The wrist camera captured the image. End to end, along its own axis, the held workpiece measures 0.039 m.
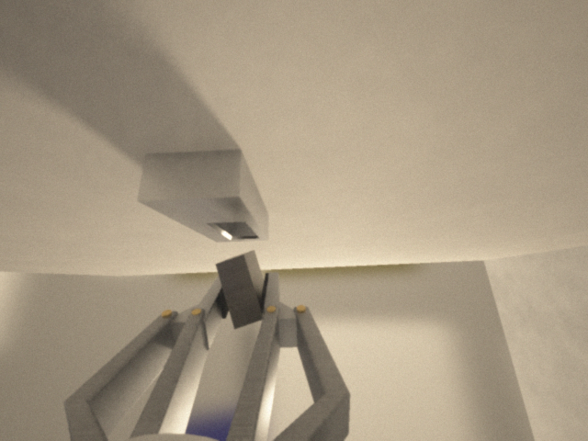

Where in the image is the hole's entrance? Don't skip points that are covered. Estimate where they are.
[236, 232]

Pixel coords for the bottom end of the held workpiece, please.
[237, 255]

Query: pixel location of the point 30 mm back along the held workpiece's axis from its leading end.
[250, 298]

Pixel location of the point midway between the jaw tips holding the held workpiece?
[249, 284]

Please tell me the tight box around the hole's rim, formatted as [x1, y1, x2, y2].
[210, 222, 257, 239]

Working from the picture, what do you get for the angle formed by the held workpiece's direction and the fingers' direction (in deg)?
70°

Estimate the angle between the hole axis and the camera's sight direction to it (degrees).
77°

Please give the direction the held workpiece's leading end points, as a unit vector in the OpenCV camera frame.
[-0.31, -0.94, 0.09]

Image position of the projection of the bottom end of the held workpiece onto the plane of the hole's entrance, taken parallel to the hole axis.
[238, 234]

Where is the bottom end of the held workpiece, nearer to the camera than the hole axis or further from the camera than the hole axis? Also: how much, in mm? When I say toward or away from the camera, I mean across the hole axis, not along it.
Unclear from this view: probably between 1.0 mm nearer and 12.0 mm further. I'd look again from closer, or from another side.

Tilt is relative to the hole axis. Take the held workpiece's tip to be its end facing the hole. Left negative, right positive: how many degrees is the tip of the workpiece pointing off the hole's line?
-19°

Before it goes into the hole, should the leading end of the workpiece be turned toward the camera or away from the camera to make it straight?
away

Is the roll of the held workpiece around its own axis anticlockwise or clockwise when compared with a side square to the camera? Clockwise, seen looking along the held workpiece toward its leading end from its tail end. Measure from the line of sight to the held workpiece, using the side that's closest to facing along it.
Anticlockwise
